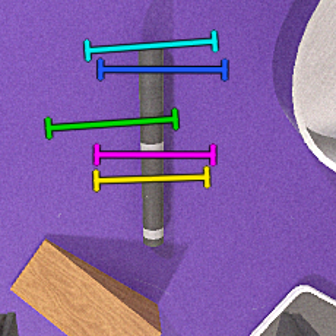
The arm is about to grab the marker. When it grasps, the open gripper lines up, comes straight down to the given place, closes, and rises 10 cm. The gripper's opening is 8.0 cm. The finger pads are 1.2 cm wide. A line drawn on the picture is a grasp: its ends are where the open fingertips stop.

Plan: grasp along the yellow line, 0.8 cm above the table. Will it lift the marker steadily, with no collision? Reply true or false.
true
